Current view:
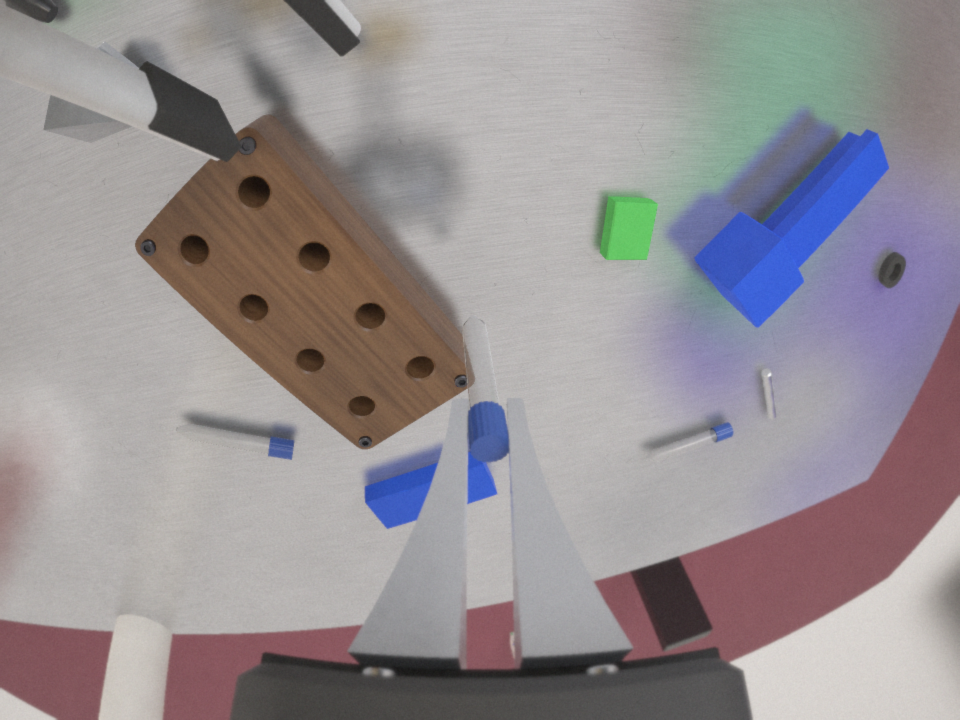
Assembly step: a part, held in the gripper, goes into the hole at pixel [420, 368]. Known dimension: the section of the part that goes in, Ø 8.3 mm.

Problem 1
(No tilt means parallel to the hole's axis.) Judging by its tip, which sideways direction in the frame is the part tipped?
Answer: Right
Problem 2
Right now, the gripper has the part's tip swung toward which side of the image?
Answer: Right
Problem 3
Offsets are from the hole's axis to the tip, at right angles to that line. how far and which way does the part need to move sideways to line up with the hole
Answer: 23 mm left
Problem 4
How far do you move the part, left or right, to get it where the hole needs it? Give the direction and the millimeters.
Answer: 23 mm left
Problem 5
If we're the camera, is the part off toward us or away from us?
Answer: toward us
